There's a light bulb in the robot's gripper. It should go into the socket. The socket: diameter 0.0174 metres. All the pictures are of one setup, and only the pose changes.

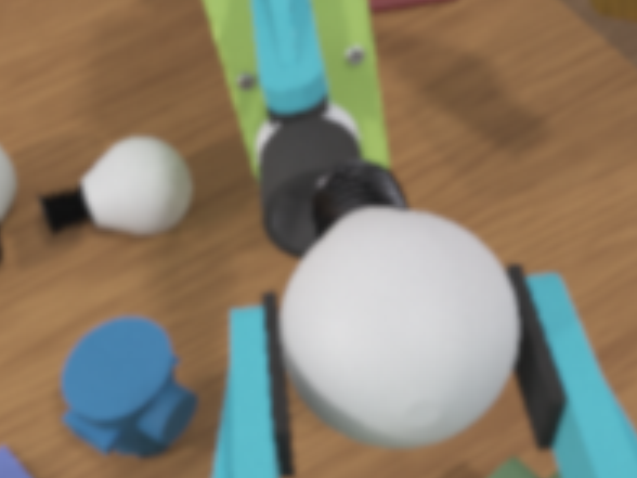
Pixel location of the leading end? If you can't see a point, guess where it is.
(355, 199)

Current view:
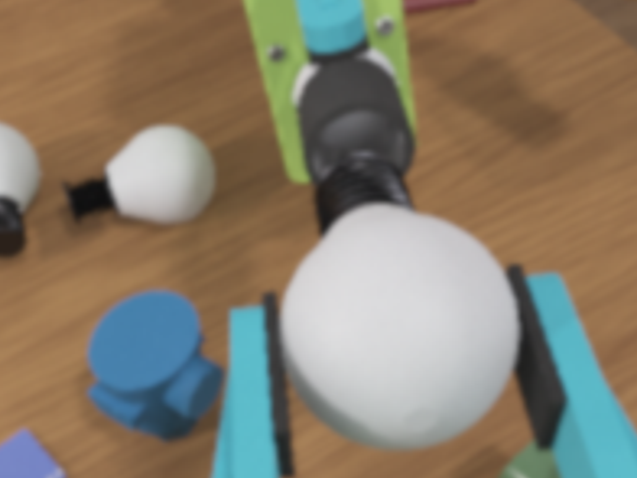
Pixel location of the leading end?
(358, 190)
